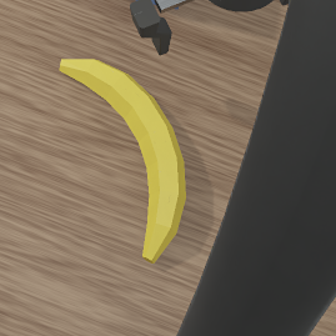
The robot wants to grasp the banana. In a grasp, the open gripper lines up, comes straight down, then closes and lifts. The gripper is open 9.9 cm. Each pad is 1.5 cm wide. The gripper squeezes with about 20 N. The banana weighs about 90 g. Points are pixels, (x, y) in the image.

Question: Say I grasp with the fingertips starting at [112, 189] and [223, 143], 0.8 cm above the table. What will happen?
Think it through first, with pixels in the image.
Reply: Way in: clear.
The fingers overlap it by 1.9 cm from their tips.
Width at the pads: 3.3 cm
Once gripped, the pads press on it about 10° from head-on.
Weight: about 90 g
Center of mass: [143, 140], 2.8 cm horizontally from the middle of where it's gripped
The pads can hold that.
Answer: It's held firmly, and lifts cleanly.
